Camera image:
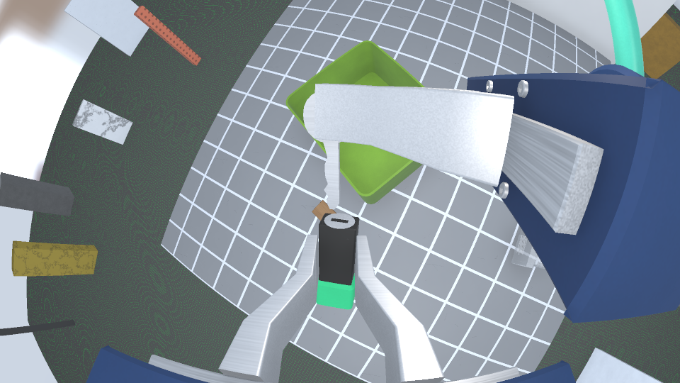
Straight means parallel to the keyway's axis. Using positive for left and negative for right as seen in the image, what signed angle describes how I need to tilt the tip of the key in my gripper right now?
3°

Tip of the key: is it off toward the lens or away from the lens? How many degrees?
Away from the lens, 3°

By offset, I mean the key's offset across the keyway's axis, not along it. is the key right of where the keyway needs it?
no

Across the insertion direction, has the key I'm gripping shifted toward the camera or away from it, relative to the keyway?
It has shifted away from the camera.

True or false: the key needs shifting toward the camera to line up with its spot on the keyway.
True
